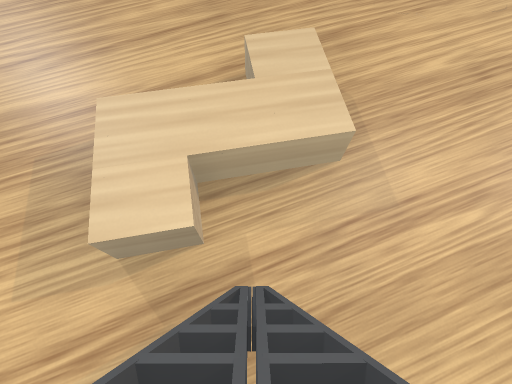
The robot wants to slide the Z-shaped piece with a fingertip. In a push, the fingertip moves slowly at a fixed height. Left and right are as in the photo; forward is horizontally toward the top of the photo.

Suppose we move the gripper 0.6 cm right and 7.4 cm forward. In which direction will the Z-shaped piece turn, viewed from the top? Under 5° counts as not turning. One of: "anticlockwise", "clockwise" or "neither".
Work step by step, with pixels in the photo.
The push goes from (251, 297) to (268, 96).
In the photo, it goes mostly up.
The center of mass is at (225, 131).
The push's line passes right of the center of mass.
Pushing up, right of the center of mass, turns it counterclockwise.
Answer: anticlockwise

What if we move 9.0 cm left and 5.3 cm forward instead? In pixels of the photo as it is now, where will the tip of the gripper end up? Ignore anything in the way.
(0, 138)

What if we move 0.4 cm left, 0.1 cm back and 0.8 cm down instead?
(238, 303)
